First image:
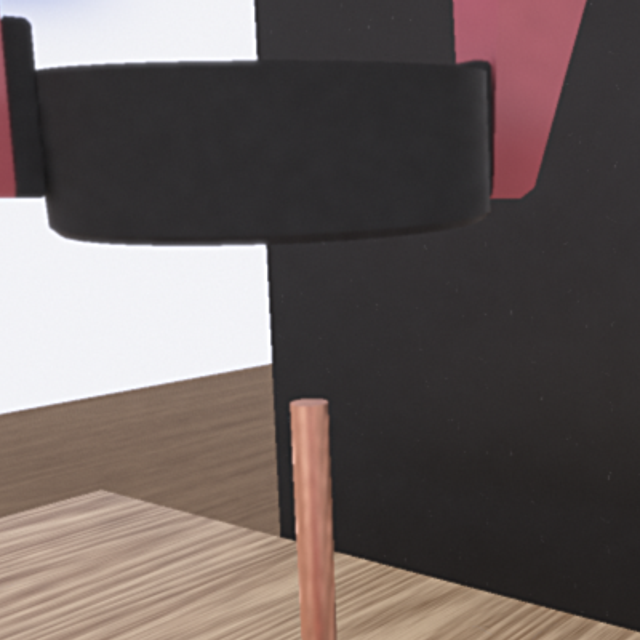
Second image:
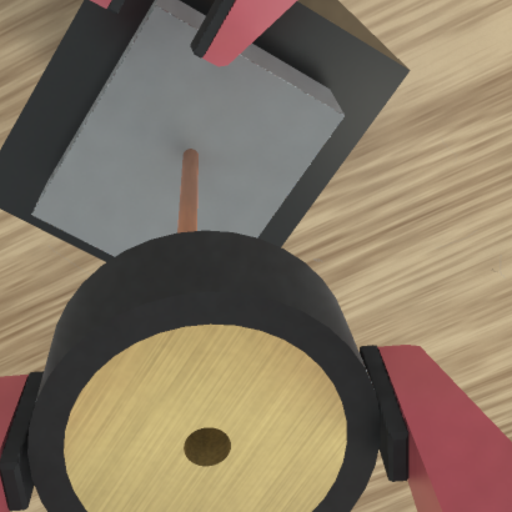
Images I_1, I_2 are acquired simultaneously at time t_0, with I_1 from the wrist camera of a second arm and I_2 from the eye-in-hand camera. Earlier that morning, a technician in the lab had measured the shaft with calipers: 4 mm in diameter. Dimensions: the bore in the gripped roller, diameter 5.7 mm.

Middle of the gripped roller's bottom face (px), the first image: (281, 222)
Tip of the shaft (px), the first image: (309, 402)
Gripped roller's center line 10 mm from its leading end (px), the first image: (273, 121)
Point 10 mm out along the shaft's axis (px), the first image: (305, 312)
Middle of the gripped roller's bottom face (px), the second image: (201, 362)
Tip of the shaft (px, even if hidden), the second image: (184, 294)
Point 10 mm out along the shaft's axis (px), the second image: (182, 334)
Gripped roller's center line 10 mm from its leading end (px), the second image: (205, 418)
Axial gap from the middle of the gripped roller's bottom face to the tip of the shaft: 19.8 mm
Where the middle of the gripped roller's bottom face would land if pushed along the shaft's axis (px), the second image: (202, 276)
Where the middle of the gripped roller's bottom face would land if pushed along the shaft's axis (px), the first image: (290, 411)
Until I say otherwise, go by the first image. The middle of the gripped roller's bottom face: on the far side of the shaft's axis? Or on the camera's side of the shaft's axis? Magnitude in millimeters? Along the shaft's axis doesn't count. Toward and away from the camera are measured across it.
Camera's side, 4.3 mm
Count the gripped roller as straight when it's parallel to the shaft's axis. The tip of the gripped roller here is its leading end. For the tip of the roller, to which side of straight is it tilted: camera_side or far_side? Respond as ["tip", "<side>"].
["tip", "far_side"]
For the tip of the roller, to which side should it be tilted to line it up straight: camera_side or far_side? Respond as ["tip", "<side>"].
["tip", "camera_side"]
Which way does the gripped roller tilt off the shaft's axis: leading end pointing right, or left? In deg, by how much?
Right, 2 deg
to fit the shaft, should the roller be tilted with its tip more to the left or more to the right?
left
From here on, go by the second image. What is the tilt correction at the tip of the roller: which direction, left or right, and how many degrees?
Right, 3°
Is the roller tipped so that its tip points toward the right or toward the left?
Its tip points toward the left.
